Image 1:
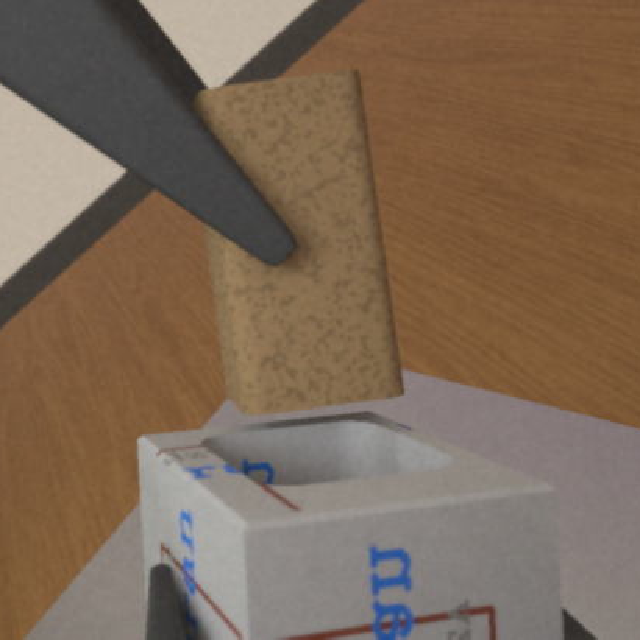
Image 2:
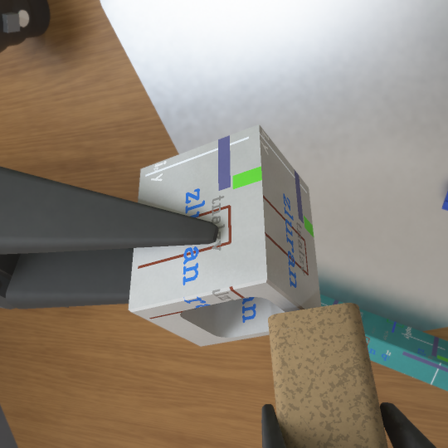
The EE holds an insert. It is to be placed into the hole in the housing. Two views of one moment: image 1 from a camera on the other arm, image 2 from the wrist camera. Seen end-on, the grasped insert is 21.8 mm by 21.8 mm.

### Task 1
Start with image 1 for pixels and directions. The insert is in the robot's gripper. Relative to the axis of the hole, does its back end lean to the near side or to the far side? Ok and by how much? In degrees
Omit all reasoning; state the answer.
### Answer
2° to the far side

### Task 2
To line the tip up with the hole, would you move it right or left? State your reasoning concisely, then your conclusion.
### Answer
Tip at (310, 394), hole at (320, 450)
Gap along the axis ≈ 2.8 mm
Pushed straight in, it lands at (311, 413)
Its miss has a component of 7.1 px left
Scale that way ≈ 7.76 px/mm
Offset = 7.1 / 7.76 = 0.9 mm
Final answer: Right

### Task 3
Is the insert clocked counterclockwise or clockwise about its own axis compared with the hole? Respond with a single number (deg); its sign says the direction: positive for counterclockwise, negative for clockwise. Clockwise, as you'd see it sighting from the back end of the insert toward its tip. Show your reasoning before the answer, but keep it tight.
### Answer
Across its tip, its midline runs from (234, 404) to (386, 384)
Matched to the hole, that would run from (238, 406) to (380, 382)
So it's rolled about 13° clockwise
Final answer: -13

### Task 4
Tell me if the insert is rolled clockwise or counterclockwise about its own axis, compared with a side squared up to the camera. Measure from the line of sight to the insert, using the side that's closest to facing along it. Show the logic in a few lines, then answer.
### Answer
Across its tip, its midline runs from (234, 404) to (386, 384)
Square to the camera, that would run from (233, 401) to (389, 386)
So it's rolled about 11° counterclockwise
Final answer: Counterclockwise

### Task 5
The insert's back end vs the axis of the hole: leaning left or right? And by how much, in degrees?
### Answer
5° left

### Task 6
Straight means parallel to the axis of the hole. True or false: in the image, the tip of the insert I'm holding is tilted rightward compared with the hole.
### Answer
True

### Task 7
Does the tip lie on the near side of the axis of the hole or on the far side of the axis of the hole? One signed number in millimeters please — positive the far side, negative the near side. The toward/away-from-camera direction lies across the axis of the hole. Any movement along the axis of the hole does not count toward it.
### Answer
+19.6

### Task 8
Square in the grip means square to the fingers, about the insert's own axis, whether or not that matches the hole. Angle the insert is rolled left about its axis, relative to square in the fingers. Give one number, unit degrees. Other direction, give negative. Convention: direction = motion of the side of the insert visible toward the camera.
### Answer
-19
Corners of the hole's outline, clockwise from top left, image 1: (191, 437), (363, 418), (471, 464), (264, 490)
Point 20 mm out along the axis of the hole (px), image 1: (312, 287)
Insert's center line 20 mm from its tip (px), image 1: (291, 254)
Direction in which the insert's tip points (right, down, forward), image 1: [0.13, 0.99, -0.03]
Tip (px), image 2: (317, 326)
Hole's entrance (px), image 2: (239, 319)
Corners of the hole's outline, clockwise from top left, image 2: (173, 312), (261, 294), (302, 325), (221, 339)
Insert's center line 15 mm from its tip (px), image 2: (326, 385)
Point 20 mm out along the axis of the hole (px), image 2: (241, 398)
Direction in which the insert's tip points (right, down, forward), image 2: [-0.01, -0.82, 0.58]
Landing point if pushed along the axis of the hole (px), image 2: (316, 315)
